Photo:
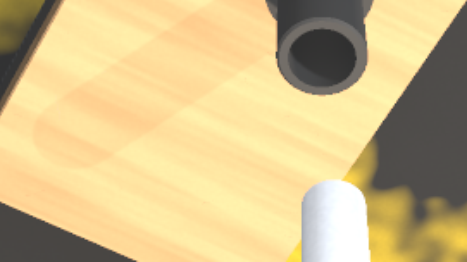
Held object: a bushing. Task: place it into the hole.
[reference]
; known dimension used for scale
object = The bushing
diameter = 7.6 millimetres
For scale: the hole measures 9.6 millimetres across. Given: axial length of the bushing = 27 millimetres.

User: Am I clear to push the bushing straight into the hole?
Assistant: Yes. It's lined up and straight, so push it straight in.
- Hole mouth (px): (322, 58)
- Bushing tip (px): (333, 206)
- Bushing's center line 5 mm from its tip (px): (334, 236)
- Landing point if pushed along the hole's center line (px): (326, 61)
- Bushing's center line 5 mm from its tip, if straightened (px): (335, 236)
